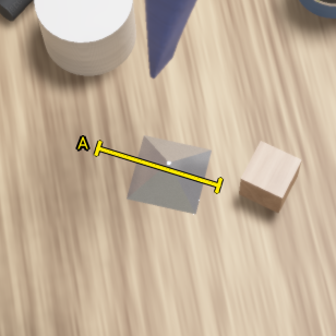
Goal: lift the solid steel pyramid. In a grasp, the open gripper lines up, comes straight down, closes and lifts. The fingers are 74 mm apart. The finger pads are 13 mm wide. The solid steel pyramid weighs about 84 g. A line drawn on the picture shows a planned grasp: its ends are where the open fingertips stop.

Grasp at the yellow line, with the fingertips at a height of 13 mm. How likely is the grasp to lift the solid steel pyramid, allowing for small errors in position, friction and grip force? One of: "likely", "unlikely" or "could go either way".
unlikely
